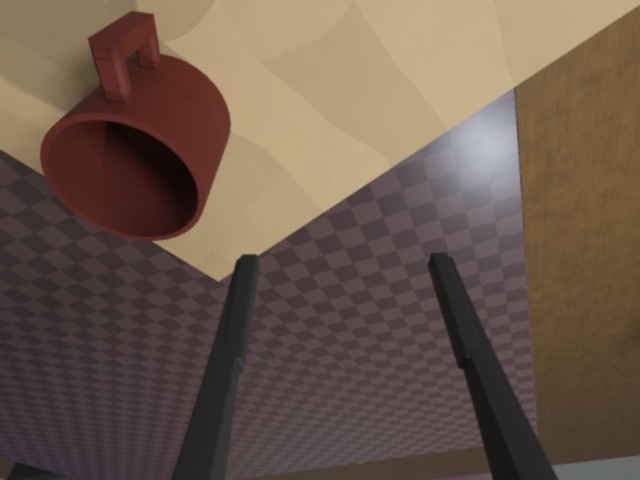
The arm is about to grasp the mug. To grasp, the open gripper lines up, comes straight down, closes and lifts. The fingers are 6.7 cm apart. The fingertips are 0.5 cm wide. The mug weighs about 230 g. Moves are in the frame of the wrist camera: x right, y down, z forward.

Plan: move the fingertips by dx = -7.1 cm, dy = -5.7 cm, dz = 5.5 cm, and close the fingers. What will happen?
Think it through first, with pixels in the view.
Open fingertips: (145, 150) and (268, 149)
Their height above the table: 7.4 cm
Way in: clear.
The fingers overlap it by 1.3 cm from their tips.
Width at the pads: 0.5 cm
Once gripped, the pads press on it about 10° from head-on.
Weight: about 230 g
Center of mass: (154, 132), 3.8 cm horizontally from the middle of where it's gripped
The pads can hold that.
Answer: It's held firmly, and lifts cleanly.
